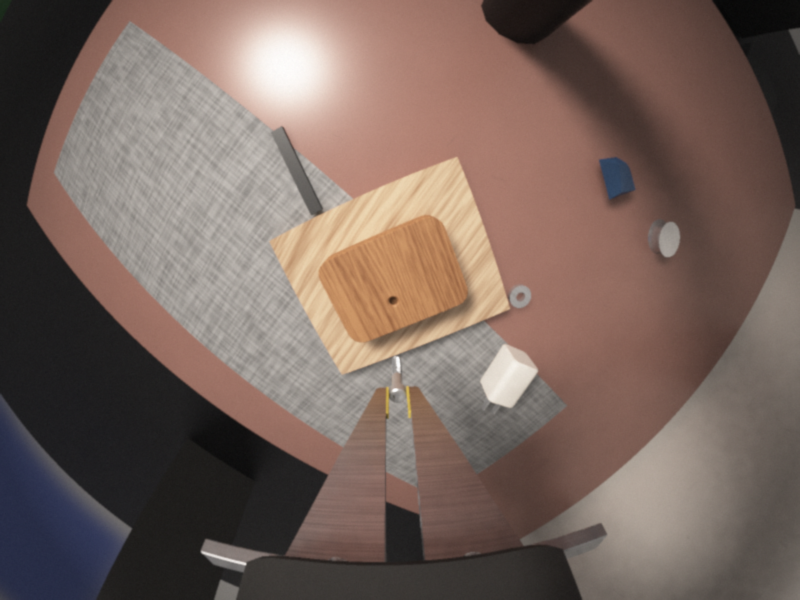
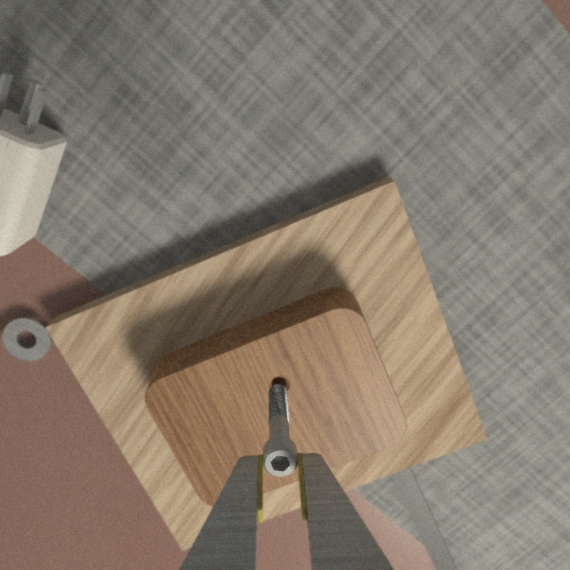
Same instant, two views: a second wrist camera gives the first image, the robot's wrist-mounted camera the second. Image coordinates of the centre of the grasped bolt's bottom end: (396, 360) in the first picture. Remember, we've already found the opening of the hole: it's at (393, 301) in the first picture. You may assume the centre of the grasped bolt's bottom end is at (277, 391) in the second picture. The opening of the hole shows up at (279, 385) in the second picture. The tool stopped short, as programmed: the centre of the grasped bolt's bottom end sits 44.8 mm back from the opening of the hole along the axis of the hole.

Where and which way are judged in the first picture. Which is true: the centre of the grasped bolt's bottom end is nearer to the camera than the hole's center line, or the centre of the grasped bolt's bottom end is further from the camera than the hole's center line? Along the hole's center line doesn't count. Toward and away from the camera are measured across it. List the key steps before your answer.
The first picture: leading end at (396, 360), hole at (393, 301)
The second picture: leading end at (277, 391), hole at (279, 385)
Let g be the gap along the axis, d the offset away from the first picture's camera, and s the offset to the right in the first picture
s ≈ 0.6 mm
In the first picture it looks 36.4 mm out along the axis: 0.34 g + 0.94 d = 36.4
In the second picture it looks 2.1 mm out along the axis: 0.49 g - 0.87 d - 0.01 s = 2.1
Solving: g = 44.5 mm, d = 22.6 mm
=> Further
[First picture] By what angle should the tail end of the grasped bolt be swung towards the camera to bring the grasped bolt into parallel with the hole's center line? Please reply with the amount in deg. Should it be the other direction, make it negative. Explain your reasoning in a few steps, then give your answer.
If it were straight, the grasped bolt would be seen about 31° from end-on
It's seen about 31° from end-on
Its tail end leans 31 - 31 = 0°
=> 0
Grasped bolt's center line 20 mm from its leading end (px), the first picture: (397, 378)
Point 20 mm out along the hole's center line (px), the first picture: (393, 311)
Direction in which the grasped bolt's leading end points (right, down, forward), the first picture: [-0.03, -0.34, 0.94]
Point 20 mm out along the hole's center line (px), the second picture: (280, 411)
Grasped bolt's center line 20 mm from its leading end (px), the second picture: (279, 426)
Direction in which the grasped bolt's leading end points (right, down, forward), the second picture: [-0.03, -0.33, 0.94]
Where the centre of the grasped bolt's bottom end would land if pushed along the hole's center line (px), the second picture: (275, 334)
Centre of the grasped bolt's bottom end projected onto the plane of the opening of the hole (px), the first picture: (395, 329)
